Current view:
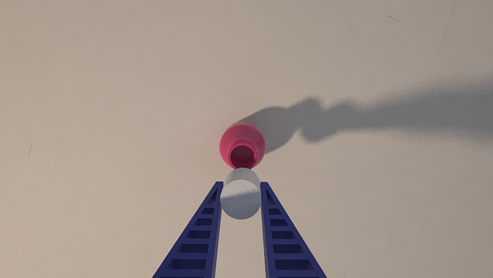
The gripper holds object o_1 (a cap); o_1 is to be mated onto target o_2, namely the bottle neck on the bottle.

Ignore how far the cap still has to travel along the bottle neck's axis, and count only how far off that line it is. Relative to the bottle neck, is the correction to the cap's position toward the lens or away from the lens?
Toward the lens
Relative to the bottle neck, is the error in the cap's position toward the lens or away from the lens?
Away from the lens
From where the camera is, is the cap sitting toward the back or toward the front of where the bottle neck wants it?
back
